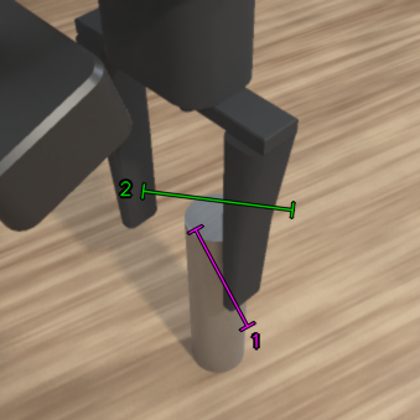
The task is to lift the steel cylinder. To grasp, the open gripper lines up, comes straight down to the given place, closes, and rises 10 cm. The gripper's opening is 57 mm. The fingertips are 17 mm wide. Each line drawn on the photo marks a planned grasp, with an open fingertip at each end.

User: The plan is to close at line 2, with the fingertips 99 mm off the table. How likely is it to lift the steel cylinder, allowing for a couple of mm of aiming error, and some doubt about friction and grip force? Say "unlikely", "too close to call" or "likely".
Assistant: unlikely
